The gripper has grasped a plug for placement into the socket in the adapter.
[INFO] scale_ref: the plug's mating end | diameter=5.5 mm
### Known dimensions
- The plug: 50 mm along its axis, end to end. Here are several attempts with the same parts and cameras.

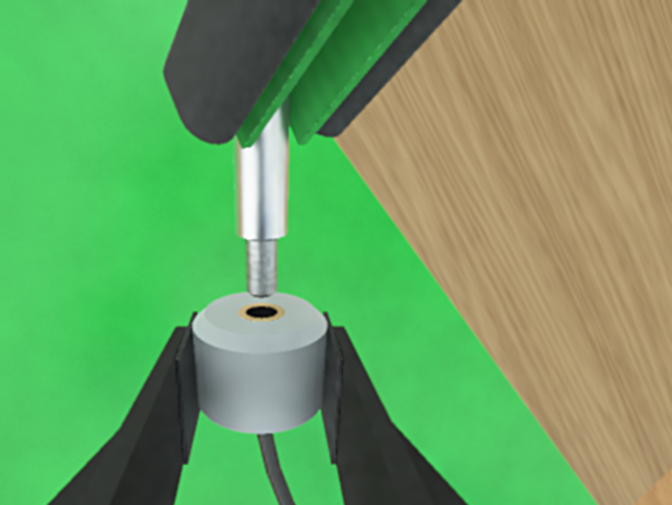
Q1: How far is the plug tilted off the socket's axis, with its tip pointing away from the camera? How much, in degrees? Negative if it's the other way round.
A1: 0

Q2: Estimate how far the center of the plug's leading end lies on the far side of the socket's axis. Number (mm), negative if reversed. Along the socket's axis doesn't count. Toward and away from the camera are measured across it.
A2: 0.0
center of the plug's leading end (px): [261, 293]

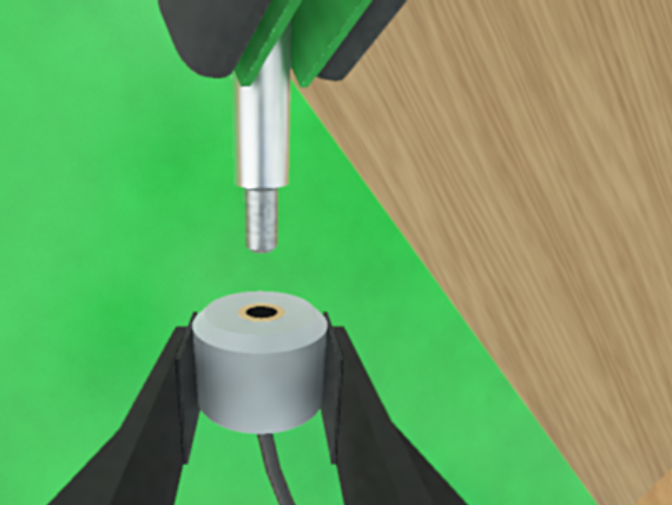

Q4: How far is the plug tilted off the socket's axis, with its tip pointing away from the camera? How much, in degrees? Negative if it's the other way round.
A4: 0

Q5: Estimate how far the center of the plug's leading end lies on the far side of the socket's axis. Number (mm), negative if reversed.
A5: 0.0
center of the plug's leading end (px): [261, 250]

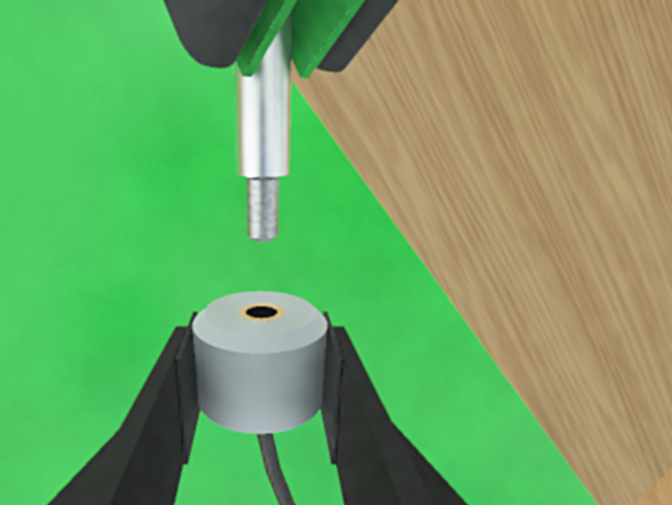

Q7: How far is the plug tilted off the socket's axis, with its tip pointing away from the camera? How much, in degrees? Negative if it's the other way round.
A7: 0

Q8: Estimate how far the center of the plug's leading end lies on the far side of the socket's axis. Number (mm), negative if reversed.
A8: 2.4
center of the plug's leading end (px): [262, 239]

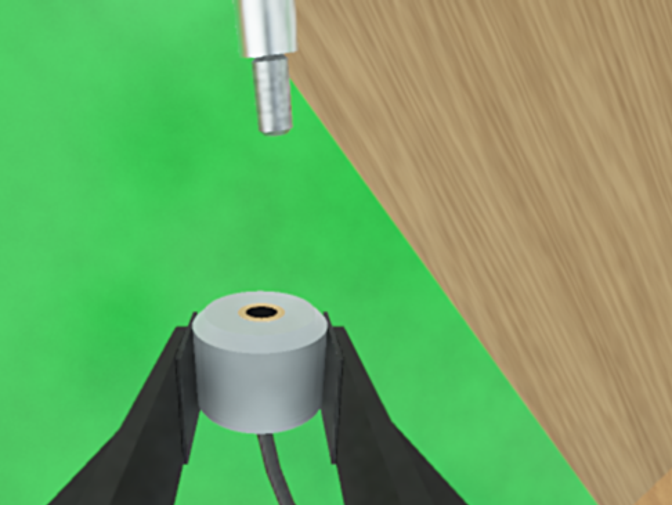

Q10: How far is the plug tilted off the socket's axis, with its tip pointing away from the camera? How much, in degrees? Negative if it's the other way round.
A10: 5

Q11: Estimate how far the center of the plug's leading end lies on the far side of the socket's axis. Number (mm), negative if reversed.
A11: 2.1
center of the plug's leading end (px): [275, 134]

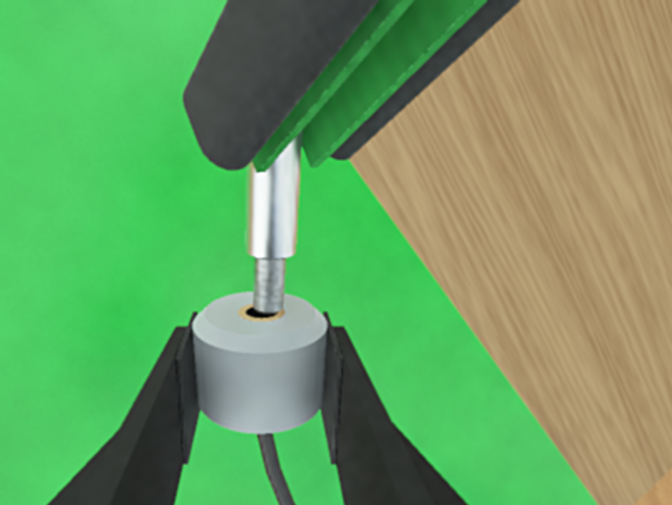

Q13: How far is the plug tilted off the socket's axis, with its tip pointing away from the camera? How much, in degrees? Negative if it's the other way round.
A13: -1

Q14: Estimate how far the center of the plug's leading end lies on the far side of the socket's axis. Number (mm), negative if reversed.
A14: 0.2
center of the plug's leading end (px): [268, 310]
